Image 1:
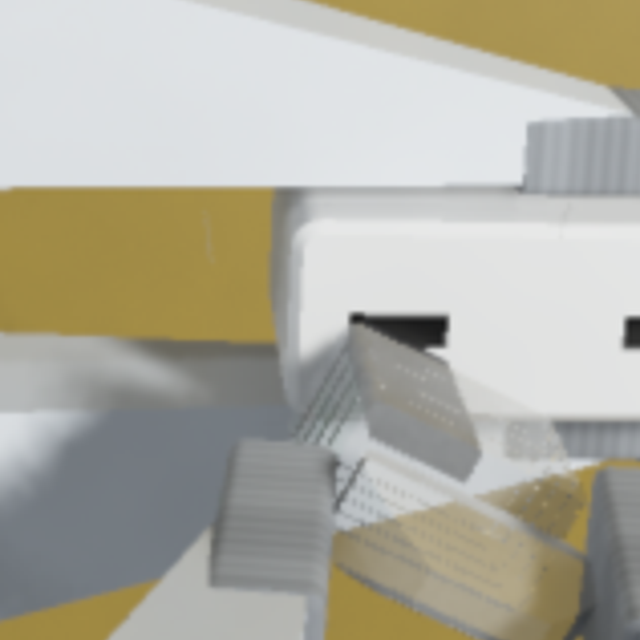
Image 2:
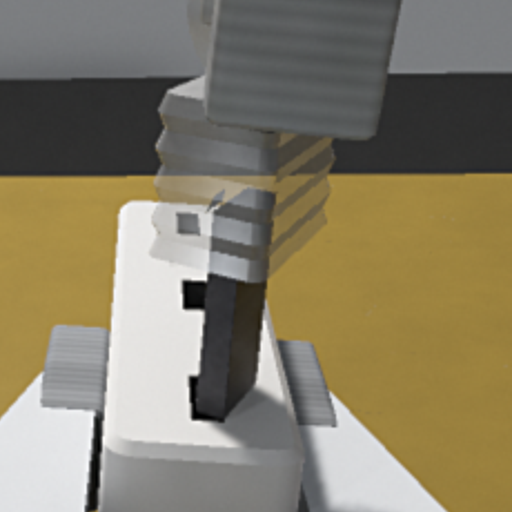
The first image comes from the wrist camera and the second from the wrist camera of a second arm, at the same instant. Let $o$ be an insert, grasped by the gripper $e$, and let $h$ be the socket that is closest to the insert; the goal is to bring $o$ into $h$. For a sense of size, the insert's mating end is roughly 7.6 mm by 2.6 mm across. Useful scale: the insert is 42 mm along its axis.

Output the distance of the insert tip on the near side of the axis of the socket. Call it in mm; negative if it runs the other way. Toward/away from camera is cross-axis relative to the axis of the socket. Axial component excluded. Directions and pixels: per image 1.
-2
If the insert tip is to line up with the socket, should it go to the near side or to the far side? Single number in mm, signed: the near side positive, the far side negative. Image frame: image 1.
+2
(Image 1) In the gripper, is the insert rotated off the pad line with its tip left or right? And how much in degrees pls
left, 7°
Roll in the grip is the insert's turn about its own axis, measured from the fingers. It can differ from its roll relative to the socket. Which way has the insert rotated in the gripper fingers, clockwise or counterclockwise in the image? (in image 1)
Clockwise
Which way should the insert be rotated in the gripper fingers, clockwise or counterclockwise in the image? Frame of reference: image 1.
Counterclockwise
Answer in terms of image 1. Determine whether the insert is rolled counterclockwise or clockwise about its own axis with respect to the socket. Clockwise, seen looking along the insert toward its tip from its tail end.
clockwise
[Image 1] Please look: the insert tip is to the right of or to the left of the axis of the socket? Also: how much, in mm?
left, 1 mm
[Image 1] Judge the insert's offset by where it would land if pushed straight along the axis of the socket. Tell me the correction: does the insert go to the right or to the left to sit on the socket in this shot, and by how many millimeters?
To the right, 1 millimeter
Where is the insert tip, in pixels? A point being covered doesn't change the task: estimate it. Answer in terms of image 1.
(397, 353)
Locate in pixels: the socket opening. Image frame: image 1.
(398, 330)
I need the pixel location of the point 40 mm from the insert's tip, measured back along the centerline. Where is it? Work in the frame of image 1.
(476, 602)
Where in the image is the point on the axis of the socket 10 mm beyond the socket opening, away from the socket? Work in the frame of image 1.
(414, 378)
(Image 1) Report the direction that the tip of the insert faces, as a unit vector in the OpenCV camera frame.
[-0.11, -0.24, 0.96]
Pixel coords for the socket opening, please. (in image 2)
(205, 397)
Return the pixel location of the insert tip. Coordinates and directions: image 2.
(226, 397)
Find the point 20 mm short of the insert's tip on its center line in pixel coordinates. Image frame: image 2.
(248, 174)
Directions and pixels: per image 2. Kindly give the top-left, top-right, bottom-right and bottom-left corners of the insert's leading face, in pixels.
(229, 375), (256, 383), (223, 421), (194, 412)
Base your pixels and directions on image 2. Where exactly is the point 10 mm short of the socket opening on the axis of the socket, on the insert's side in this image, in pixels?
(215, 289)
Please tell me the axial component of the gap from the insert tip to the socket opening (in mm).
0 mm
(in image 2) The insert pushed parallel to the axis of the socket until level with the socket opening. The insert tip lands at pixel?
(226, 399)
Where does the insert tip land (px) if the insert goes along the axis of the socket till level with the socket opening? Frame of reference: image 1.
(397, 352)
